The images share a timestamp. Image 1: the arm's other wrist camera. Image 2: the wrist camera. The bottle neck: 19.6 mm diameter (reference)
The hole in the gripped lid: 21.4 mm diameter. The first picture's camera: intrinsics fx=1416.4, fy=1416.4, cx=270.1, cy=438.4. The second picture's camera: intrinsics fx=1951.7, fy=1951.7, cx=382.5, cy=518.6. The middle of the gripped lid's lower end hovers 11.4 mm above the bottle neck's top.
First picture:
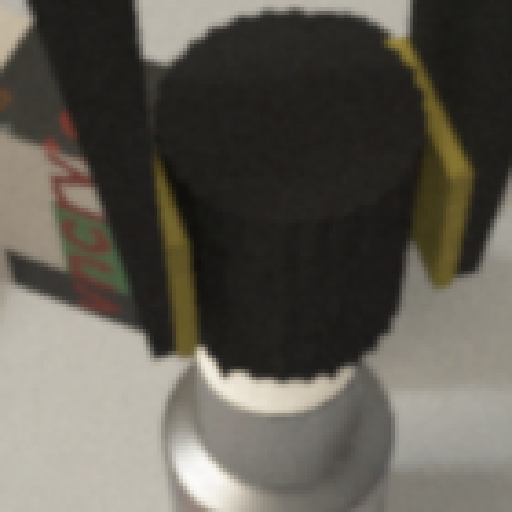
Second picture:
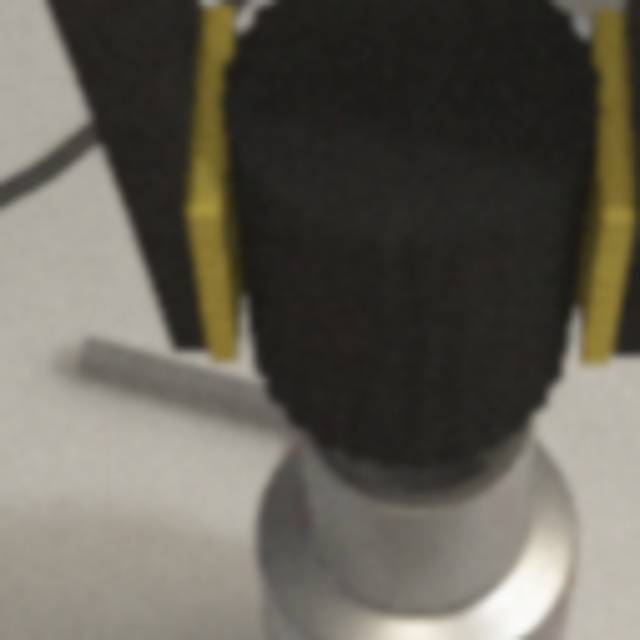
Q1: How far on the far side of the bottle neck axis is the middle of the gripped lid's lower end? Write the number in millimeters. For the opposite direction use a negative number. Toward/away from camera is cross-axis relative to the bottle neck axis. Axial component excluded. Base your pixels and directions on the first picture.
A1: 0.3
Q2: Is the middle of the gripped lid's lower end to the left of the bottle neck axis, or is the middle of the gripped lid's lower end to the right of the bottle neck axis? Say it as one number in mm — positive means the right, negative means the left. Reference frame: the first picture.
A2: 0.8
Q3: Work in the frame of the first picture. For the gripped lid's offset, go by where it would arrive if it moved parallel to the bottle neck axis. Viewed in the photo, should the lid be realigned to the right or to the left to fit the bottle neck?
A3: Left
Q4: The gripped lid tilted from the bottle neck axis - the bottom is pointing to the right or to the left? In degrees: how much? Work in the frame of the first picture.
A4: 0°
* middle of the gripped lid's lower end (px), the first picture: x=286, y=284
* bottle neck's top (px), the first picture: x=278, y=341
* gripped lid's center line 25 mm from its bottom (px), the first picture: x=289, y=132
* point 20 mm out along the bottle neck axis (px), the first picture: x=279, y=239
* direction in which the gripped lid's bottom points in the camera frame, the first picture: [0.00, 0.46, 0.89]
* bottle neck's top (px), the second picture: x=419, y=409
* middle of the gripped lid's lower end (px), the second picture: x=409, y=331
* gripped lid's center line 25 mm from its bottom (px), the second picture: x=410, y=117
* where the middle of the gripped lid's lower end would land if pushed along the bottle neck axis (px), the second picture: x=408, y=409
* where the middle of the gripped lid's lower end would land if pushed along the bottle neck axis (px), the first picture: x=286, y=339
